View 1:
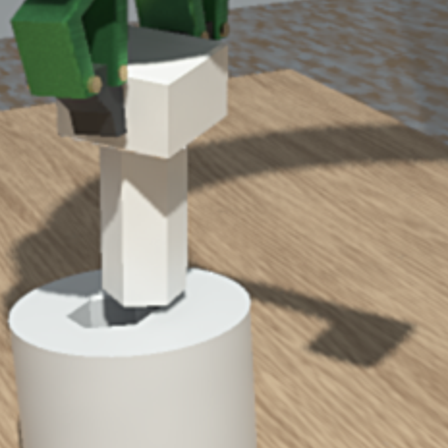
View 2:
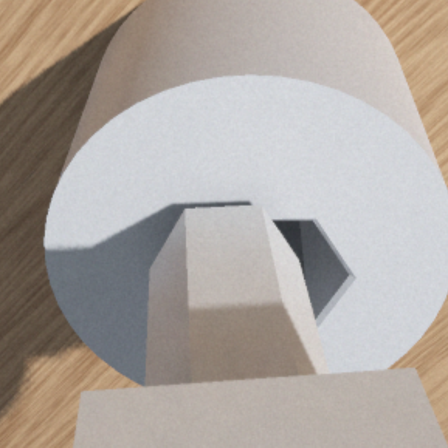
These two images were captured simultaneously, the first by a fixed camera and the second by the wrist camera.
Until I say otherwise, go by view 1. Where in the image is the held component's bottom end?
(144, 287)

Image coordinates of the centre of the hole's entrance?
(111, 310)

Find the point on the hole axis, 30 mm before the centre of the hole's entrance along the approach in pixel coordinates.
(103, 221)

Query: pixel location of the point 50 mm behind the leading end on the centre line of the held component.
(143, 144)

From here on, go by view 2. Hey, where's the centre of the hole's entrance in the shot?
(272, 279)

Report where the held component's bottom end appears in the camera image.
(224, 264)

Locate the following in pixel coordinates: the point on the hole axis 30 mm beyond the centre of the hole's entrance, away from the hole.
(277, 399)

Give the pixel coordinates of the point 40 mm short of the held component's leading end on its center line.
(242, 416)

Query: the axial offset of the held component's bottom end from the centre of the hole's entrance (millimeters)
5.5 mm

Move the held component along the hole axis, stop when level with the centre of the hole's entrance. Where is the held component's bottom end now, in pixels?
(225, 246)

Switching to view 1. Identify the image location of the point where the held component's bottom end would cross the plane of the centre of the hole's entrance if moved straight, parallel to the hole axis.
(145, 303)

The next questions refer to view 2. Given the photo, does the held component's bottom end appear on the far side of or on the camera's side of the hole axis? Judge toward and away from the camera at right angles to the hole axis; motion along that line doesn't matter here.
camera's side

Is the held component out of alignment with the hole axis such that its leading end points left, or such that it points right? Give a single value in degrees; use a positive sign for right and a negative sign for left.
-5

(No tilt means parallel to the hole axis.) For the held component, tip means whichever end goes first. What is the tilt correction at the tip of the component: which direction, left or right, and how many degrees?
Right, 5°

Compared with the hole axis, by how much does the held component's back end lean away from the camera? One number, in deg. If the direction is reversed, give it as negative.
-7

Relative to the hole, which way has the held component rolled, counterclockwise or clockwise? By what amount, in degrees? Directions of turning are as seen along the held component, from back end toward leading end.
0°

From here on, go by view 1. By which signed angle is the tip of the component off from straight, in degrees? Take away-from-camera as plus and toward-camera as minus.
+8°

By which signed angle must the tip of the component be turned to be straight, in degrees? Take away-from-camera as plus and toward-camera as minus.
-8°
